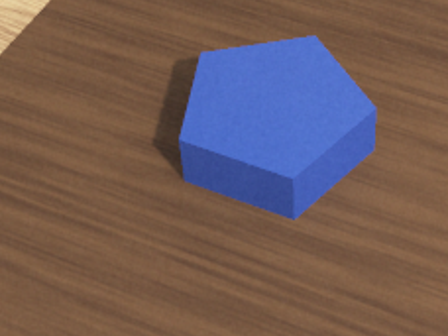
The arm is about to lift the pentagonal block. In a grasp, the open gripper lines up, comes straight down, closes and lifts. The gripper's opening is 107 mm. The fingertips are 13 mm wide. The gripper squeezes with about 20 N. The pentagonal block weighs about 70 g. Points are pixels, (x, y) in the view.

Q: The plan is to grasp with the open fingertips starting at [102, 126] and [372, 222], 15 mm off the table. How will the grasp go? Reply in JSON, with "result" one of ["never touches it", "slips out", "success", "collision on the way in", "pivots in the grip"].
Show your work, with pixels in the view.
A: Way in: clear.
The fingers overlap it by 7 mm from their tips.
Width at the pads: 47 mm
Once gripped, the pads press on it about 20° from head-on.
Weight: about 70 g
Center of mass: [273, 121], 29 mm horizontally from the middle of where it's gripped
The pads can hold that.
Answer: {"result": "success"}
